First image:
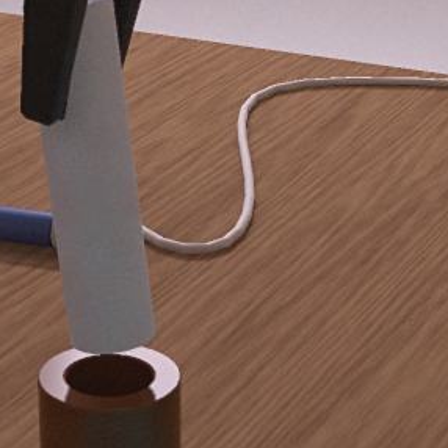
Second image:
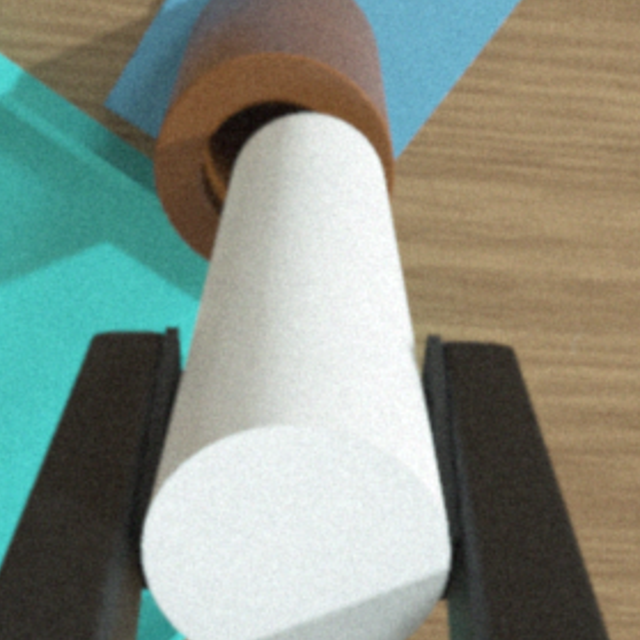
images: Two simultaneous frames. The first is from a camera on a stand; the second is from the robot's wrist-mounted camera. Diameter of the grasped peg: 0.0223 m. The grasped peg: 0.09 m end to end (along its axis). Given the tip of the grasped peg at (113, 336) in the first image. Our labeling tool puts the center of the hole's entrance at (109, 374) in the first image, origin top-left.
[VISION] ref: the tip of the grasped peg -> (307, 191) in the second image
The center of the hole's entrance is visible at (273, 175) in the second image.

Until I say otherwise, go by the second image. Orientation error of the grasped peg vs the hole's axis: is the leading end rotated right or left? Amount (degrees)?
1° right
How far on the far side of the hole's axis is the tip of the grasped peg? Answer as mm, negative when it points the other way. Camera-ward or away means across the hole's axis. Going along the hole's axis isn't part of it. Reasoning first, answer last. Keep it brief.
The second image: leading end at (307, 191), hole at (273, 175)
The first image: leading end at (113, 336), hole at (109, 374)
Let g be the gap along the axis, d the offset away from the second image's camera, and s the offset to the right in the second image
s ≈ 5.1 mm
In the second image it looks 1.7 mm out along the axis: 0.39 g + 0.92 d - 0.04 s = 1.7
In the first image it looks 9.9 mm out along the axis: 0.89 g - 0.22 d + 0.4 s = 9.9
Solving: g = 8.5 mm, d = -1.5 mm
=> -1.5
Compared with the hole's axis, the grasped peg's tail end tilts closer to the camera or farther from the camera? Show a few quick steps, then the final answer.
Leading end at (307, 191)
50 mm back along its center line: (302, 332)
If it were straight, that would be at (304, 382)
The difference has a component of 48.7 px closer to the camera
At about 7.91 px/mm, that's 48.7 / 7.91 = 6.2 mm
Its tail end leans asin(6.2 / 50) = 7° that way, so its leading end points farther from the camera
=> Closer
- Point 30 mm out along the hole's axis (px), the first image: (107, 268)
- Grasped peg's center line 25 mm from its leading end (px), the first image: (100, 246)
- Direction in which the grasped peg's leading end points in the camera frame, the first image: [0.13, 0.95, 0.27]
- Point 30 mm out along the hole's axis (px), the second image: (266, 268)
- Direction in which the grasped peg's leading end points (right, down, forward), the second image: [0.03, -0.48, 0.88]
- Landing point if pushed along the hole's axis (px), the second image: (307, 168)
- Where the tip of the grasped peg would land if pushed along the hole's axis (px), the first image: (113, 365)
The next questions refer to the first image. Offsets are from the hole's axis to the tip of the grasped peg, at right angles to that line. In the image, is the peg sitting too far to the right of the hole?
Yes
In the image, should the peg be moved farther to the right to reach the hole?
No
